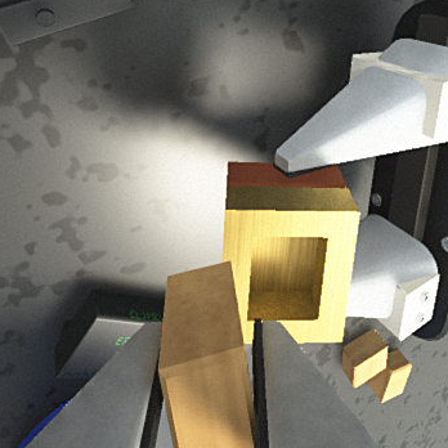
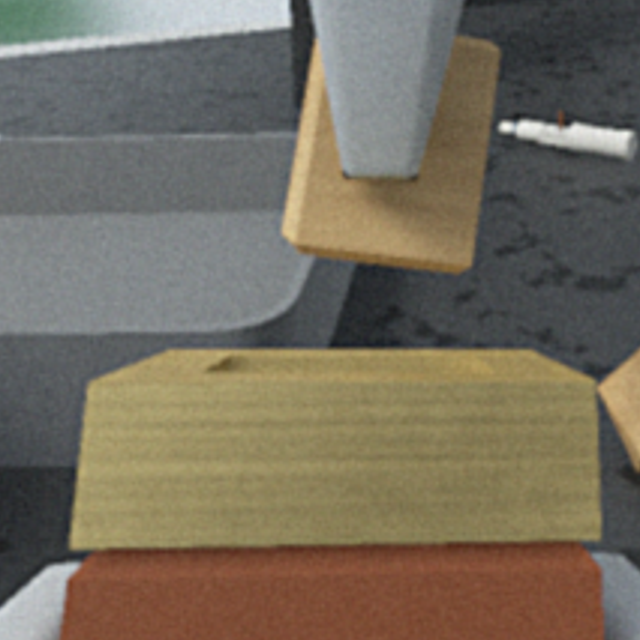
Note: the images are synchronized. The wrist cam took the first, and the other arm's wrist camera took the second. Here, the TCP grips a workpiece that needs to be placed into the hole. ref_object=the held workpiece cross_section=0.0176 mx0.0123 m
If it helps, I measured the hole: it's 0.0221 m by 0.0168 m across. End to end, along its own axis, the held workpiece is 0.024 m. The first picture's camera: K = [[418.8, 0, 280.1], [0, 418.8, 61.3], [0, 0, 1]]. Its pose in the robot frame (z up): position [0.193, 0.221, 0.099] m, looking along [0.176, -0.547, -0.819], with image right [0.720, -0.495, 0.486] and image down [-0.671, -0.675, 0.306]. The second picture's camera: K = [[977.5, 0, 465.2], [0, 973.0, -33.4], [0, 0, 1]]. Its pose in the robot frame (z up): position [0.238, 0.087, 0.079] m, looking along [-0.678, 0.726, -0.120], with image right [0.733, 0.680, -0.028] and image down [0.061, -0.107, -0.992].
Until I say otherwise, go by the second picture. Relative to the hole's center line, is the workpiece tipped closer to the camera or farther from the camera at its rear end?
Closer
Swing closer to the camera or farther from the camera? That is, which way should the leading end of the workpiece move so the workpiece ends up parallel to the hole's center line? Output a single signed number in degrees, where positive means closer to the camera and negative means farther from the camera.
6
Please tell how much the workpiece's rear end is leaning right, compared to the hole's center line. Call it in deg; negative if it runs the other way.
7
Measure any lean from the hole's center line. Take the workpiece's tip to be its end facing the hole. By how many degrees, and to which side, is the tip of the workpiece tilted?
7° to the left
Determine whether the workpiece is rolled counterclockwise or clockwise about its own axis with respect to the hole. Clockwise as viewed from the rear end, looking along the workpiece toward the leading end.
Counterclockwise
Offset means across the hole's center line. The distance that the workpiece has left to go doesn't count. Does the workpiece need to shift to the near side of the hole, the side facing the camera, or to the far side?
near
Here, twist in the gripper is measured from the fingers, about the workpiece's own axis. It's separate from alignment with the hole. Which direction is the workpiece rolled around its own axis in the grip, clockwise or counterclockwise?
Counterclockwise
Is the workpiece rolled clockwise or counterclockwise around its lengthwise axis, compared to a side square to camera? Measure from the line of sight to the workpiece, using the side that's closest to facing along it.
Counterclockwise
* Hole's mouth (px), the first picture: (286, 279)
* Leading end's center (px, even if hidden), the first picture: (206, 305)
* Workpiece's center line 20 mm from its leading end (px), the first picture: (210, 393)
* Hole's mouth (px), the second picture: (351, 362)
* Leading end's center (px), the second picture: (371, 258)
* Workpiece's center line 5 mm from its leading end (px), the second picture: (379, 208)
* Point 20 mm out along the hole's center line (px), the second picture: (360, 123)
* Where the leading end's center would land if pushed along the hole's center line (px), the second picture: (368, 347)
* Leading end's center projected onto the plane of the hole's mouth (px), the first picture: (209, 274)
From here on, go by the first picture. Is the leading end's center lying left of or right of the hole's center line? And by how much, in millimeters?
Left, 17.1 mm
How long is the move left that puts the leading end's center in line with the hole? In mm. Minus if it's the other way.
-17.1
